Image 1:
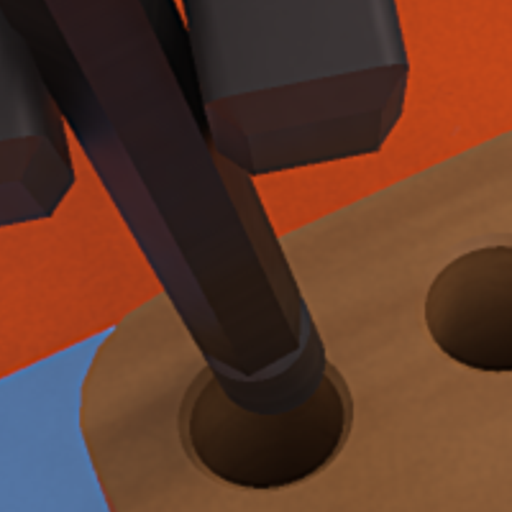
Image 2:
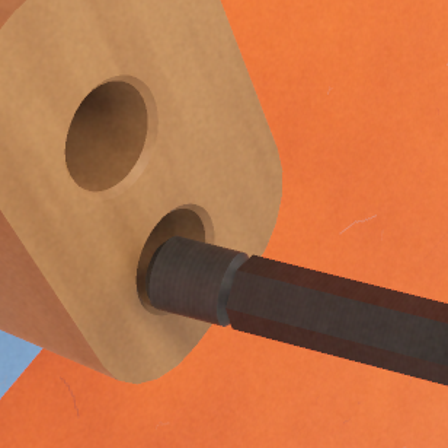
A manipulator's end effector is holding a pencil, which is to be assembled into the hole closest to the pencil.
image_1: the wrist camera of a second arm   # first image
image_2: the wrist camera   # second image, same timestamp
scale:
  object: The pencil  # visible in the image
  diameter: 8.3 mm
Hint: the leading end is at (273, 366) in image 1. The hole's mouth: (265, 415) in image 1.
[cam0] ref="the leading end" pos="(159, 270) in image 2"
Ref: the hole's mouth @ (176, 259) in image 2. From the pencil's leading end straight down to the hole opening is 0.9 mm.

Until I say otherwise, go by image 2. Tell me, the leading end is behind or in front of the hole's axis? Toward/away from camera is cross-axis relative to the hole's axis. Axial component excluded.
in front

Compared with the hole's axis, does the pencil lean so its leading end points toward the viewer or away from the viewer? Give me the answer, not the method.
toward

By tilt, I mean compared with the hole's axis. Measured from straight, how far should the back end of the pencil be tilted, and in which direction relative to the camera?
12°, toward the camera

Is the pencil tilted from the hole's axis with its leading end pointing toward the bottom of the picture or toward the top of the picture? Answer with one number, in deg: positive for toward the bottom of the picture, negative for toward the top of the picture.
6

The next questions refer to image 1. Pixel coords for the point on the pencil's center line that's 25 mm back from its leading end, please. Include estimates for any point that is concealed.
(210, 243)

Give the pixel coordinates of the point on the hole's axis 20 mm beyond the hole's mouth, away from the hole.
(229, 265)

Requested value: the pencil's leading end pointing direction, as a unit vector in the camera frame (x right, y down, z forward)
[0.03, 0.31, 0.95]

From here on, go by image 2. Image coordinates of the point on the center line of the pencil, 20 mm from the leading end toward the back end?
(329, 314)

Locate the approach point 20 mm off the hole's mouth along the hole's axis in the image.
(323, 313)

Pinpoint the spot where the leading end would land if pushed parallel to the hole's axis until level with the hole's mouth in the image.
(153, 268)

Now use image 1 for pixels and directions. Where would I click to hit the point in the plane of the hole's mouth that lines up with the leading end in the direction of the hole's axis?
(274, 372)

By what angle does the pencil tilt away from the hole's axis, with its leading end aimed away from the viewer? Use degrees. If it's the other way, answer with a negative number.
12
